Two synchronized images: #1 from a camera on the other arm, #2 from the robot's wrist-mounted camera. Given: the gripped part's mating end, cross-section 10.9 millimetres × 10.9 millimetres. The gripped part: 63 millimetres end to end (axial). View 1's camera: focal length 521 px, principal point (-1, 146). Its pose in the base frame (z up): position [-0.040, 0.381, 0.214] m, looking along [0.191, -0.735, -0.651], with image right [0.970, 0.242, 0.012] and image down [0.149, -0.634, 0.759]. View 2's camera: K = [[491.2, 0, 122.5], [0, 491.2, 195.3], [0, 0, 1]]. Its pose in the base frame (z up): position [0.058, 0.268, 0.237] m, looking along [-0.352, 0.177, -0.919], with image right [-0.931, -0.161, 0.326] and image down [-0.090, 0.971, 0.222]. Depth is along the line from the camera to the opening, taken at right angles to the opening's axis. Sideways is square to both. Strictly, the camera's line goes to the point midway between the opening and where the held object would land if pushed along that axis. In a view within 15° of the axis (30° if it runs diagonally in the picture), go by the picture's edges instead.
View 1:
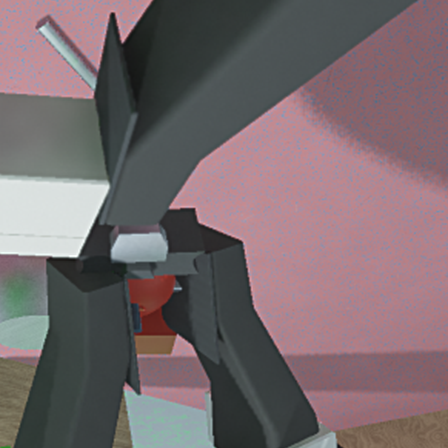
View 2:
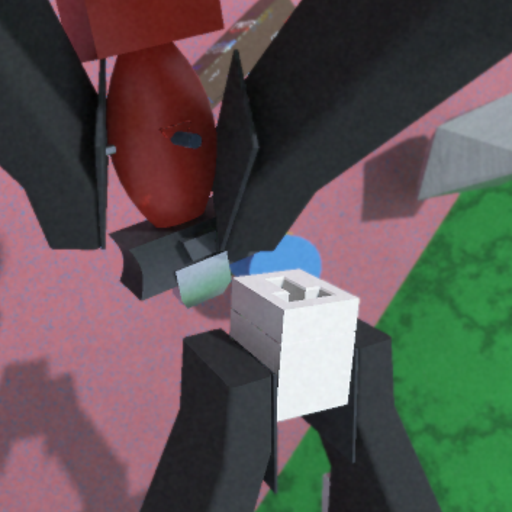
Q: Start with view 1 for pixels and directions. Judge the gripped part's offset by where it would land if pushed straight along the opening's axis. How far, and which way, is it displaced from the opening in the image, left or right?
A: 19.9 mm right

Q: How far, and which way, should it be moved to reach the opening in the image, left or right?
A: 19.9 mm left

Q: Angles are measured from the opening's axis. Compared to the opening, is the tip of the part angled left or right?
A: Left.

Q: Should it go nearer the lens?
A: Yes

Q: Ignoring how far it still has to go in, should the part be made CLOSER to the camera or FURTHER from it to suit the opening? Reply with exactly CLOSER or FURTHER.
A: CLOSER
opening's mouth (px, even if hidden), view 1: (27, 212)
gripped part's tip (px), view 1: (136, 216)
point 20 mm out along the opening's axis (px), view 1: (15, 259)
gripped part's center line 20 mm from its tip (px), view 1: (133, 262)
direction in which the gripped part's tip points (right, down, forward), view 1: [-0.16, -0.63, -0.76]
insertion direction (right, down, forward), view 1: [0.10, -0.62, -0.78]
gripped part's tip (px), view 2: (195, 293)
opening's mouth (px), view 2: (292, 287)
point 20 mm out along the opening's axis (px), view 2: (300, 194)
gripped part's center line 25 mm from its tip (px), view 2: (170, 173)
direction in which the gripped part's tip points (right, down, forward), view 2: [0.22, 0.93, 0.29]
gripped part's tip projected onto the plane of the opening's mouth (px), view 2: (195, 298)
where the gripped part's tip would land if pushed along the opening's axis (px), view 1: (138, 213)
